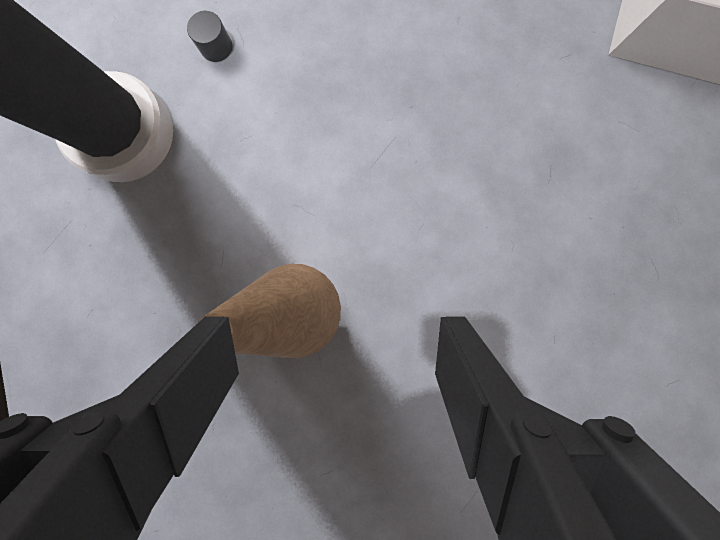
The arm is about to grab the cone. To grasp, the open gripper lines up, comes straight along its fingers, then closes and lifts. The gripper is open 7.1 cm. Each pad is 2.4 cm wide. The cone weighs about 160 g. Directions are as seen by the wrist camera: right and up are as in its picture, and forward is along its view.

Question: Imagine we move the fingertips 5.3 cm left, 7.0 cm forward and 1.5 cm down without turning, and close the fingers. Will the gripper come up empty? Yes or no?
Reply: No
